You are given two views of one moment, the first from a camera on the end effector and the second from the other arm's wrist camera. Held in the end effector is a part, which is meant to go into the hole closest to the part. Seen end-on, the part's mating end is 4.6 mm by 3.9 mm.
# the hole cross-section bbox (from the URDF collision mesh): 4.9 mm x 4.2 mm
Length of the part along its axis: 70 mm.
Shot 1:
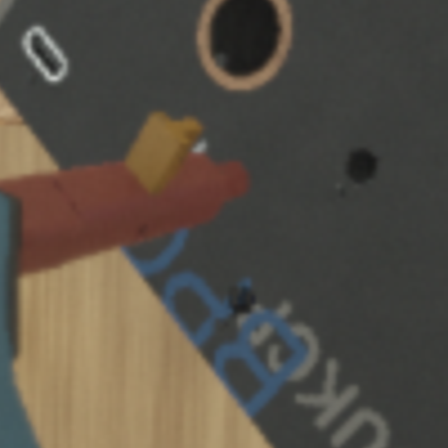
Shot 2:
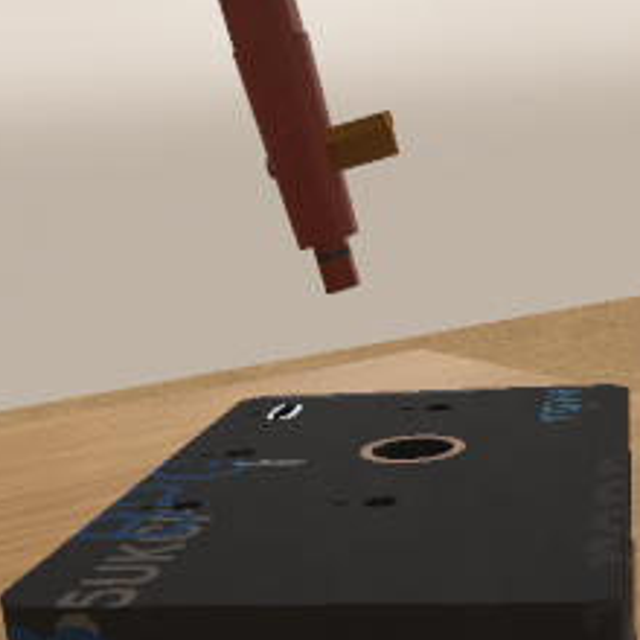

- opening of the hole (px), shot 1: (361, 165)
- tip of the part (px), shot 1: (236, 179)
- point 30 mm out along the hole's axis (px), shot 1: (230, 160)
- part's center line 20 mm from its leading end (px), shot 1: (111, 206)
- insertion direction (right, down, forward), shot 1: [0.67, -0.08, 0.73]
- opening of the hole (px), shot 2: (380, 502)
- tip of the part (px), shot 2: (343, 289)
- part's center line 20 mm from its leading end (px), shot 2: (294, 122)
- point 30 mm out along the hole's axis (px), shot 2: (360, 266)
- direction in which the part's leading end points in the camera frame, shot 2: [0.27, 0.91, 0.32]
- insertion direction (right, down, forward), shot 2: [0.06, 0.94, 0.34]
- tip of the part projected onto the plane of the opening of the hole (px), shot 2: (362, 504)
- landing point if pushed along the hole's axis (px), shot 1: (354, 181)
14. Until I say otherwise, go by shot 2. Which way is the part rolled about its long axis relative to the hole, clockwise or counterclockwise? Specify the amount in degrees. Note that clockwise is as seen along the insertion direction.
Can't tell exactly from this view: probably between 11.0 deg clockwise and 22.0 deg counterclockwise. A closer look or another angle would help.
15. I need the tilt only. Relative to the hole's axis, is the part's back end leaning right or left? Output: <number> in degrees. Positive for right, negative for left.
-11.8
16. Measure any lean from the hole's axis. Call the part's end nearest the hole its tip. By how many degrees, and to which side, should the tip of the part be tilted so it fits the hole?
11.8° to the left
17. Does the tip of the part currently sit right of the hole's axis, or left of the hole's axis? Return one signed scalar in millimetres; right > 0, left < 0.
-2
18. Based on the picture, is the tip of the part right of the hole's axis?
no
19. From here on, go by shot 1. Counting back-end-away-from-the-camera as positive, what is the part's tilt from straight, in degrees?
7.6 degrees
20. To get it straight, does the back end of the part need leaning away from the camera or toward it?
Toward the camera
